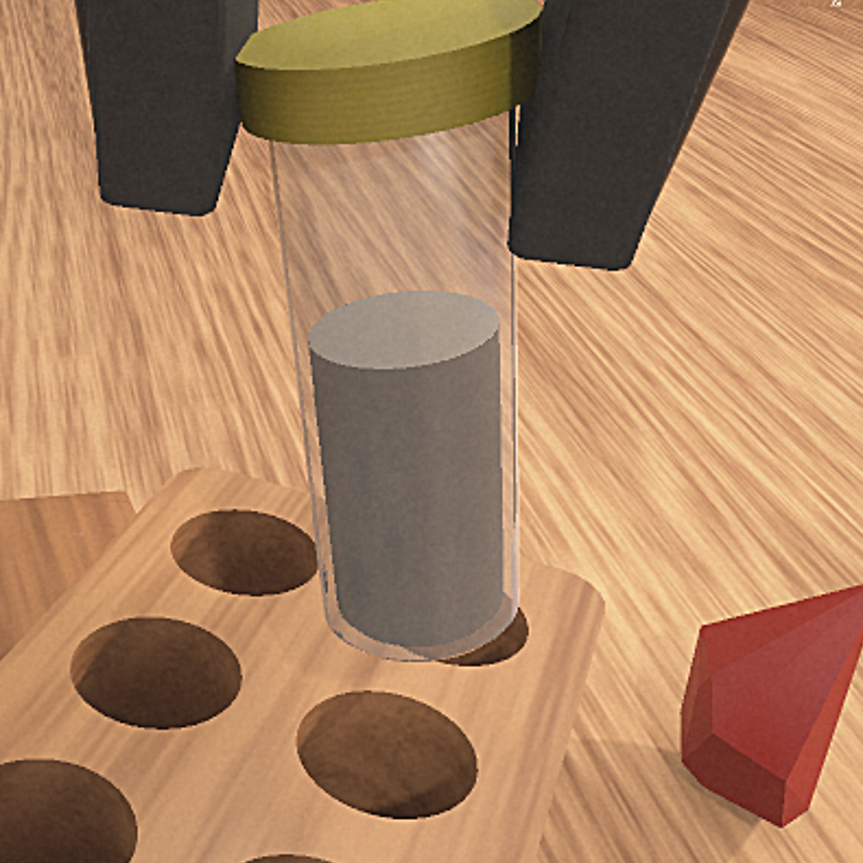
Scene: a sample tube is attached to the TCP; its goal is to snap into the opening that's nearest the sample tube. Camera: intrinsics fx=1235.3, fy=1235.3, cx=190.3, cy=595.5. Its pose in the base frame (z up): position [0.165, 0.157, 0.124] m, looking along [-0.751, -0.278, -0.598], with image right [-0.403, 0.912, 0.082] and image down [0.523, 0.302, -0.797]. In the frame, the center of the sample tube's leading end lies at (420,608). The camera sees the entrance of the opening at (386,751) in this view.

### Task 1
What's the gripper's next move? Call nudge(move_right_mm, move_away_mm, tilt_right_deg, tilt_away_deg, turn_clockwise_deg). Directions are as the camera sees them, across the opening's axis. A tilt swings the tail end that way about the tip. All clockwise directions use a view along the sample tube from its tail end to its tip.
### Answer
nudge(0.1, 0.0, 14, 2, 0)
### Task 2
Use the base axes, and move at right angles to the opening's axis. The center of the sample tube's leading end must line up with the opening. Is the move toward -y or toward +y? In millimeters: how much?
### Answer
0 mm
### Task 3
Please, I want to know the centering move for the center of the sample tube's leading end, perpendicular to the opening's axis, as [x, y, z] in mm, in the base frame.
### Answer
[-0.1, 0.1, 0.0]
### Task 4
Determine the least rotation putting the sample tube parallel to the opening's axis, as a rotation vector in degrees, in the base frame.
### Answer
[-13, -3, 0]
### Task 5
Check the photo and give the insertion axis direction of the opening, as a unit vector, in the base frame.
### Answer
[0.00, 0.00, -1.00]
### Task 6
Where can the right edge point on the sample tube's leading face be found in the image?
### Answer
(508,612)
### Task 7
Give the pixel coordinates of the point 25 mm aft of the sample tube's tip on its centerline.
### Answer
(405,381)
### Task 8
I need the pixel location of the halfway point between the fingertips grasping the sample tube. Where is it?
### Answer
(373,156)
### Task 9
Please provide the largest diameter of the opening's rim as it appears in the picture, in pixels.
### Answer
185
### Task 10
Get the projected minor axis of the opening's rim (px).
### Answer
123
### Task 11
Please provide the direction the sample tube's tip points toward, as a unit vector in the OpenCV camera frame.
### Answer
[0.16, 0.81, 0.56]
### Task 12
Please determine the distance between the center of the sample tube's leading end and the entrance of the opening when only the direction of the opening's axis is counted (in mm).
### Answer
20
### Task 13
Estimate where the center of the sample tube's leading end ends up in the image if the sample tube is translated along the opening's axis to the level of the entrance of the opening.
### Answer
(385,751)
